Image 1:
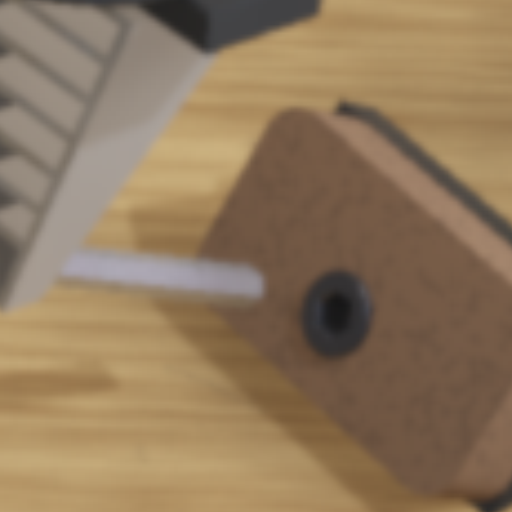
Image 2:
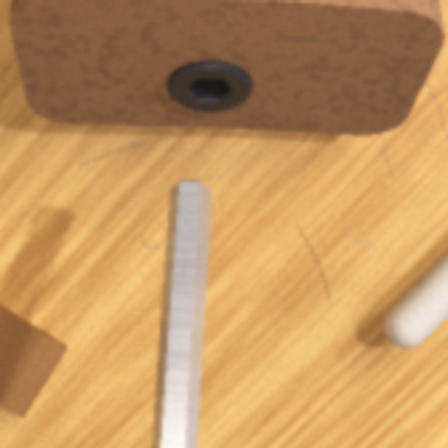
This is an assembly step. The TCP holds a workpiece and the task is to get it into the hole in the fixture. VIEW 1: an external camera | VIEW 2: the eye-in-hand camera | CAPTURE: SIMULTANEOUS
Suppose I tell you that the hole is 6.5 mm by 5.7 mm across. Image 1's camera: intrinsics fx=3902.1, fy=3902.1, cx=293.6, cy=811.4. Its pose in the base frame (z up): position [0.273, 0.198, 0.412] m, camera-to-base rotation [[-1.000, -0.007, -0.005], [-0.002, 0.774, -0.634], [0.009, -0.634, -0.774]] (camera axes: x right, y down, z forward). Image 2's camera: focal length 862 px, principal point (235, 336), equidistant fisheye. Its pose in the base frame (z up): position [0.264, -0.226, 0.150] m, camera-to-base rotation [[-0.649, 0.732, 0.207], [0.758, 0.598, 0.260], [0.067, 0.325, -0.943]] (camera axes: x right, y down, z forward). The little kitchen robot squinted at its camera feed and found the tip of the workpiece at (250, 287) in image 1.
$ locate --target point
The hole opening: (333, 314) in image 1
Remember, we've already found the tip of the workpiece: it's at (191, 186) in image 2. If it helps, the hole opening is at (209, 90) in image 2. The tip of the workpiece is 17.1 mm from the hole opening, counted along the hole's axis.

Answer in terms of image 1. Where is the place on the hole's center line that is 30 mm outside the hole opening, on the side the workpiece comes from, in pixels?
(198, 293)
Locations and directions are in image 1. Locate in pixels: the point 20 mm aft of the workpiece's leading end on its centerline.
(151, 275)
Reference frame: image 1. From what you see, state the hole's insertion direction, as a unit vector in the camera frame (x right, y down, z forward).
[0.63, 0.00, 0.77]
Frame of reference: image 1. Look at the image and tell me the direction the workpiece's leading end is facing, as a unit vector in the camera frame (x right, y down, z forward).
[0.68, -0.02, 0.73]
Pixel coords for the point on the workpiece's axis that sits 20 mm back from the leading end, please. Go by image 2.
(182, 324)
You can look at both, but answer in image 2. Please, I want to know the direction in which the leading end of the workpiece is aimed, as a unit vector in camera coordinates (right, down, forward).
[0.05, -0.97, 0.25]
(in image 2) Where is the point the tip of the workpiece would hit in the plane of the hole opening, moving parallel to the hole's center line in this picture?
(193, 86)
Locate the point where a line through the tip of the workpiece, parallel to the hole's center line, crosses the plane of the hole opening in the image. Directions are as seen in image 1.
(326, 299)
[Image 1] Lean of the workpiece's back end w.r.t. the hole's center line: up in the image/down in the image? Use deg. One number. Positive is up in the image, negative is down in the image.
-2
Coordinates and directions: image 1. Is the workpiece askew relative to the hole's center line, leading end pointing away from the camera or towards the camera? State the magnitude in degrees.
4 degrees towards
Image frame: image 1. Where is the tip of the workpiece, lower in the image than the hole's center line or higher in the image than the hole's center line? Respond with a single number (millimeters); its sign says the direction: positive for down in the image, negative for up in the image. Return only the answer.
-2
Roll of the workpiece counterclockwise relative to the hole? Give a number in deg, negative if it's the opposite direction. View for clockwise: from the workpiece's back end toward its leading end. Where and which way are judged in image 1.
5
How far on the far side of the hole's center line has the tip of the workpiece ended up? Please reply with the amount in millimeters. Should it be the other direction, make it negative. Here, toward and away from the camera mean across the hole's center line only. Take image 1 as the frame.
2
